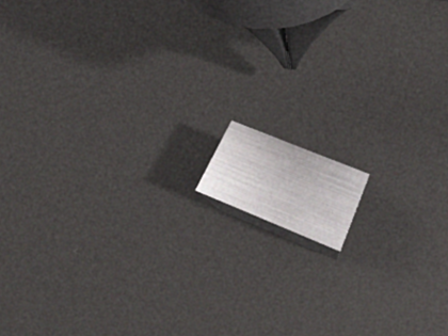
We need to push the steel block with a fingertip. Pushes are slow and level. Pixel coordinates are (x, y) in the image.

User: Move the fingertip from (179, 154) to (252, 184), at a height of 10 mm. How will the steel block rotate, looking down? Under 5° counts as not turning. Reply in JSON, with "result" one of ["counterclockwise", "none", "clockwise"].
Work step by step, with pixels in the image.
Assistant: In the image, it goes mostly right.
The center of mass is at (287, 194). Projected to the push's height, it's at (289, 199).
The push's line passes through the center of mass.
Pushing right, through the center of mass, slides it with almost no turn.
Answer: {"result": "none"}
